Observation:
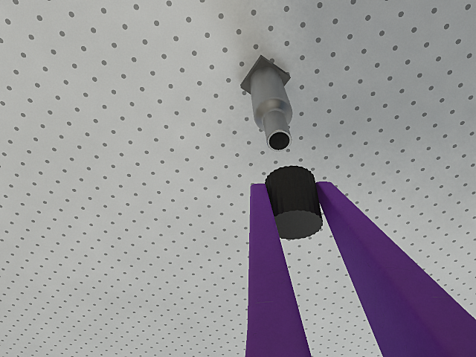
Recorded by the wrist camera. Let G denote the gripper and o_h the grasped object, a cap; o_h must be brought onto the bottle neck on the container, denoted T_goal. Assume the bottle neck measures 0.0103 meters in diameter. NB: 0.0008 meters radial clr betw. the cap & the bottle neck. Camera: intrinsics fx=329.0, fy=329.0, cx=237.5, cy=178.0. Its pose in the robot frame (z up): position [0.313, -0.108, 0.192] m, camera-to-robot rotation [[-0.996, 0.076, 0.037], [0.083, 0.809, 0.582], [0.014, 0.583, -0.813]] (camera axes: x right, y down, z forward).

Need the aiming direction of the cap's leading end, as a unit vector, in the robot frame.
[-0.04, -0.24, -0.97]
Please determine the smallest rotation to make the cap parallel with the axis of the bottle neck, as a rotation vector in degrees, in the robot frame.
[14, -2, 0]
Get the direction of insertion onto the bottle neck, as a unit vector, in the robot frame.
[0.00, 0.00, -1.00]
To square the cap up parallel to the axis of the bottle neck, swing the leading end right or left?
left
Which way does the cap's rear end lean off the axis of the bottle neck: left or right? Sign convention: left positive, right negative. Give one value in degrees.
+5
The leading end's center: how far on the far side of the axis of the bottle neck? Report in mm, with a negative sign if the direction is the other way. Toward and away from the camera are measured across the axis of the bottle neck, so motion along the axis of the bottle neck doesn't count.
-1
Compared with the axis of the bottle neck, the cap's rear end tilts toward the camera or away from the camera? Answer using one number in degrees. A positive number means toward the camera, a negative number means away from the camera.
-13
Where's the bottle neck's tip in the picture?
[279, 141]
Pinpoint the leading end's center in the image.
[289, 182]
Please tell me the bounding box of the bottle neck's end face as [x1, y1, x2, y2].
[266, 130, 291, 151]
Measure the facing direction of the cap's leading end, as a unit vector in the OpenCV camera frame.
[0.00, -0.77, 0.64]
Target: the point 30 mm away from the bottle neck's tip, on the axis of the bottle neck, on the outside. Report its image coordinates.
[289, 185]
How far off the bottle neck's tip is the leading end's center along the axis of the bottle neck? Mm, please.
29 mm
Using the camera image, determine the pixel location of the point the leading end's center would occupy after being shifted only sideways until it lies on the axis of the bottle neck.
[289, 183]
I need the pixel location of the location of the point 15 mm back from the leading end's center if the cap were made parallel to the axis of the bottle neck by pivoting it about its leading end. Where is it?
[296, 211]
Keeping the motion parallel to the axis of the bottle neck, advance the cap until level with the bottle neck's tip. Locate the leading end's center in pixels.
[279, 139]
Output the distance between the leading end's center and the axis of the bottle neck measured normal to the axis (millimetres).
1 mm
